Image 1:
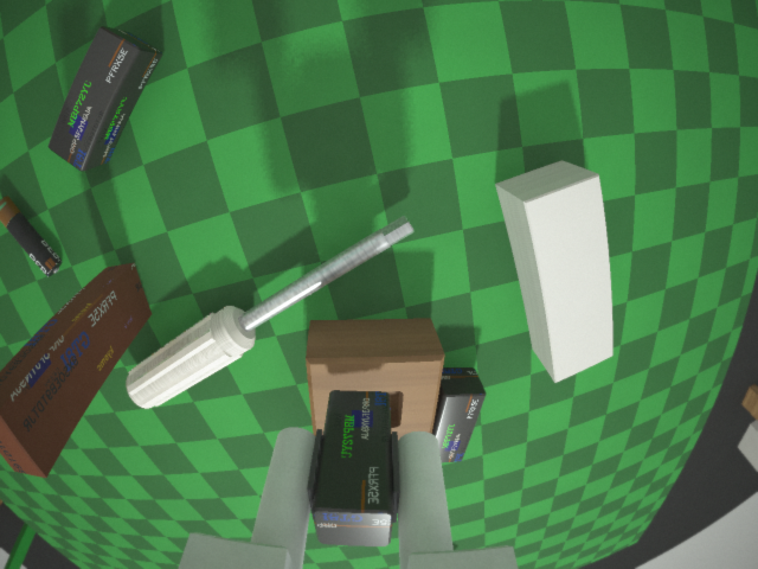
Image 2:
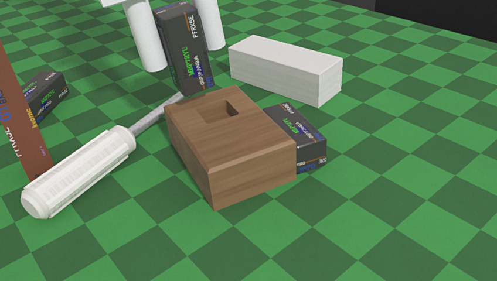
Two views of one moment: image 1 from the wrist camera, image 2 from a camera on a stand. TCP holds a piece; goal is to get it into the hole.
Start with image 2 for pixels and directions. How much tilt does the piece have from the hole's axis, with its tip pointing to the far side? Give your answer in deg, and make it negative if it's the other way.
1
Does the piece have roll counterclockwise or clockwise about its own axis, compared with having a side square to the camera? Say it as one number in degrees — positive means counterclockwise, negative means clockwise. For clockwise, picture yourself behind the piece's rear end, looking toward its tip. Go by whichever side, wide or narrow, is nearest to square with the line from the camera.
14
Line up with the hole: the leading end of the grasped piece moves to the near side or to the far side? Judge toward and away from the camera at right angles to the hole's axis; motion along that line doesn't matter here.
Near side
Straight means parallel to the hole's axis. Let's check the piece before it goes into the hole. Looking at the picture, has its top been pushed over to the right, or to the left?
Left
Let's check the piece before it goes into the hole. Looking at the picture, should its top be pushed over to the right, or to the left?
Right
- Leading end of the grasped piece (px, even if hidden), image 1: [359, 411]
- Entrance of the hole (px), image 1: [376, 411]
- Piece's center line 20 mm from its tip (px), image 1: [357, 454]
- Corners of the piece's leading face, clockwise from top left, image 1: [331, 390], [388, 391], [386, 430], [333, 428]
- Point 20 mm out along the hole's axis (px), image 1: [380, 448]
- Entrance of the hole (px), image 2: [217, 111]
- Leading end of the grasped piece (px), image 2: [194, 85]
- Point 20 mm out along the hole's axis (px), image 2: [213, 82]
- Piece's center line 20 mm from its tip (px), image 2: [186, 55]
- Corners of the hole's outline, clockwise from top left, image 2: [194, 108], [225, 99], [239, 114], [207, 124]
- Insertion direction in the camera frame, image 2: [0.07, 0.81, 0.58]
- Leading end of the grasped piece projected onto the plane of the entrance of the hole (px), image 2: [197, 104]
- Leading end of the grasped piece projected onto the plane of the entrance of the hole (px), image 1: [358, 385]
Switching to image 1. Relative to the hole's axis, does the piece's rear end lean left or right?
Left
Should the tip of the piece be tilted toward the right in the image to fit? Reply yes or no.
no
